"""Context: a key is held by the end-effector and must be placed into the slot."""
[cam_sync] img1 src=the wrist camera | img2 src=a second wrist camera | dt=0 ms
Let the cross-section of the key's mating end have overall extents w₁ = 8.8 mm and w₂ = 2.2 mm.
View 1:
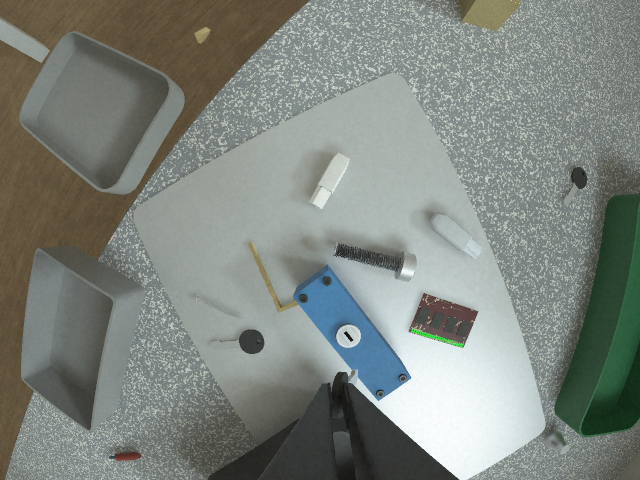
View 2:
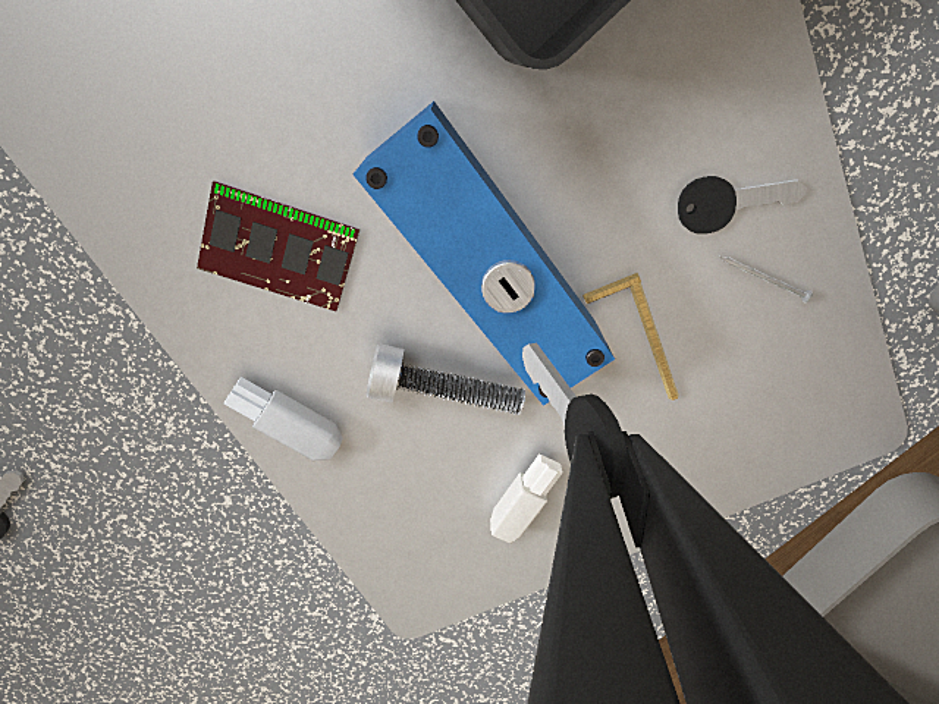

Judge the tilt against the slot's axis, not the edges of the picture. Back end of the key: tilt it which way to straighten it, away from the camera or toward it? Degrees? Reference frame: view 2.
Toward the camera, 13°
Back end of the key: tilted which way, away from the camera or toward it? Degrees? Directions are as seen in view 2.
Away from the camera, 13°
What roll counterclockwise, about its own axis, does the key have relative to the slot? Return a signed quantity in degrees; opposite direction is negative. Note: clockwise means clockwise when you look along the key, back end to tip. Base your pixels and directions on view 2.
-37
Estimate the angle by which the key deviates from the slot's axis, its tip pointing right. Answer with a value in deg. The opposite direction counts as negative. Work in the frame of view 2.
-14
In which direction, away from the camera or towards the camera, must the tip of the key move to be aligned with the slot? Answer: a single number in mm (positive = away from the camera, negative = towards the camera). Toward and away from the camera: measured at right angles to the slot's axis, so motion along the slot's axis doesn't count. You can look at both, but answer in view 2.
3.3
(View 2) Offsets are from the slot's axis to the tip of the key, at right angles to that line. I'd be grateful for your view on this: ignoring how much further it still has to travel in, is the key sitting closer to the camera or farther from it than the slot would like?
closer
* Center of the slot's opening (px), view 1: [348, 336]
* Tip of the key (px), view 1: [356, 374]
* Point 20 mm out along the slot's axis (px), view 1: [350, 346]
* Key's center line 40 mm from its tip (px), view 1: [338, 396]
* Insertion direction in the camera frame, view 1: [0.02, -0.02, 1.00]
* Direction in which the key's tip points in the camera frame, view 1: [0.31, 0.14, 0.94]
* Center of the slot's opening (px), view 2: [508, 288]
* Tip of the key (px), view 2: [526, 351]
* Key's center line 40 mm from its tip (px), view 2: [599, 454]
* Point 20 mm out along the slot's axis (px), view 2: [513, 310]
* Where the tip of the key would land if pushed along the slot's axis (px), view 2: [509, 279]
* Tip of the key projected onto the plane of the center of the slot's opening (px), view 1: [348, 340]
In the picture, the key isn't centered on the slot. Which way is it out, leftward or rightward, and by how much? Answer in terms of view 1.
Leftward, 0.8 mm
